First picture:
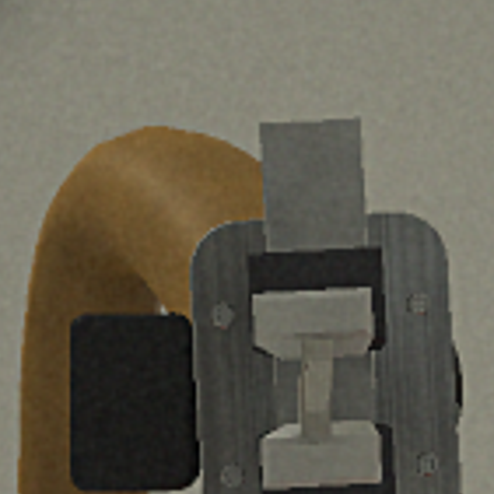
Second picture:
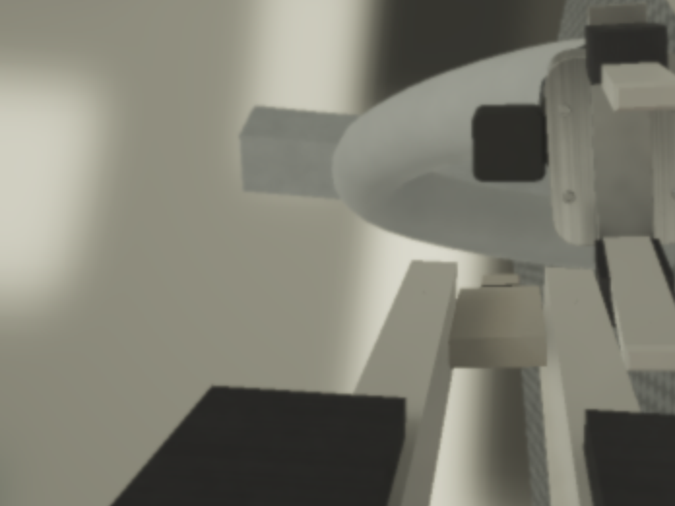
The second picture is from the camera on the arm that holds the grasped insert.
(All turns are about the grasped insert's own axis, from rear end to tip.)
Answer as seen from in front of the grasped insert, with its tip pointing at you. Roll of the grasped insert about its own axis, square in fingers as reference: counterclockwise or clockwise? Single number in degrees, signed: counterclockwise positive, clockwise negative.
-5

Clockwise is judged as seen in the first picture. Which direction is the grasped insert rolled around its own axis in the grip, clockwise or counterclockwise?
clockwise

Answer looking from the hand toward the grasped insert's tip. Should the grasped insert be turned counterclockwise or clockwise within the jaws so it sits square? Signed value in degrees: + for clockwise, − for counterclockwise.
5

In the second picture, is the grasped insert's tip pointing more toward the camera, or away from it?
away
